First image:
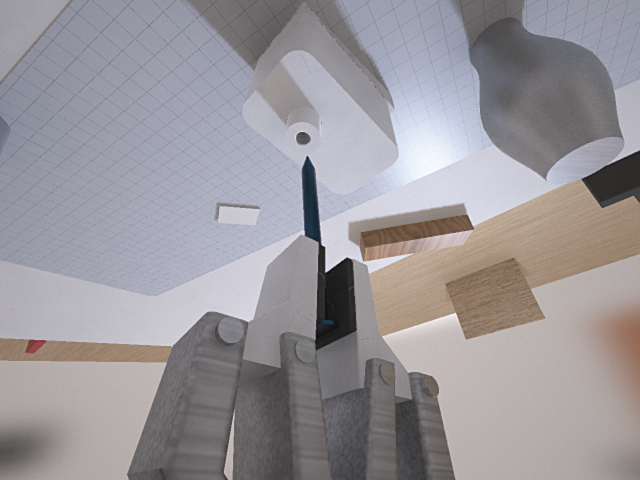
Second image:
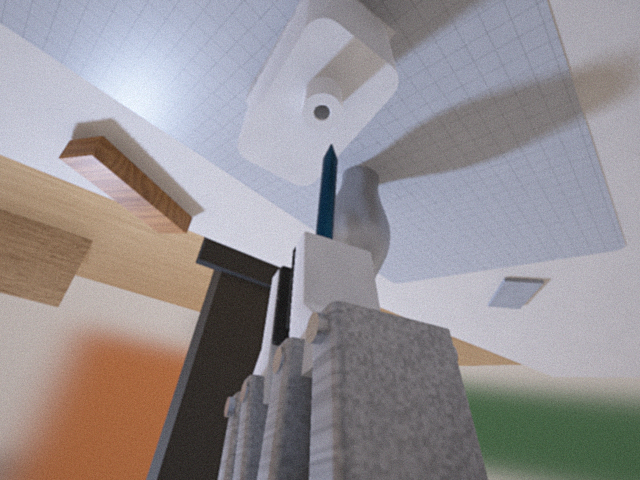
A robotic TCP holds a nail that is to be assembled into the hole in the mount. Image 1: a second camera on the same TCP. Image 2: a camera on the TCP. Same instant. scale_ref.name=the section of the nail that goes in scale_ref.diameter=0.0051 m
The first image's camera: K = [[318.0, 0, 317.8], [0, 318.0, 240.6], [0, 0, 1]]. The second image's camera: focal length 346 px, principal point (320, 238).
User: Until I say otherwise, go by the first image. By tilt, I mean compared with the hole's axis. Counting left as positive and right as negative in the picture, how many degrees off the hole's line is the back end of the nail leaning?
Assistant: -5°

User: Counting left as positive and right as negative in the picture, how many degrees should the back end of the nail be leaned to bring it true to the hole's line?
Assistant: 5°

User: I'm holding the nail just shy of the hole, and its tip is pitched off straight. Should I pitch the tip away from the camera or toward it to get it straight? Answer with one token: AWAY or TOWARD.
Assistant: AWAY

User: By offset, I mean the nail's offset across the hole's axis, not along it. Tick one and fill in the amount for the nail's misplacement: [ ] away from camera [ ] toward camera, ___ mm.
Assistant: Toward camera, 3.2 mm

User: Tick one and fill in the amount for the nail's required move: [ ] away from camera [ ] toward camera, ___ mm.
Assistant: Away from camera, 3.2 mm

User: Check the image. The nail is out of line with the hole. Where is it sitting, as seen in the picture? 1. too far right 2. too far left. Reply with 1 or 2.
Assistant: 1

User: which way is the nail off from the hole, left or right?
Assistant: right

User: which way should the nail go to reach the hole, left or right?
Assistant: left
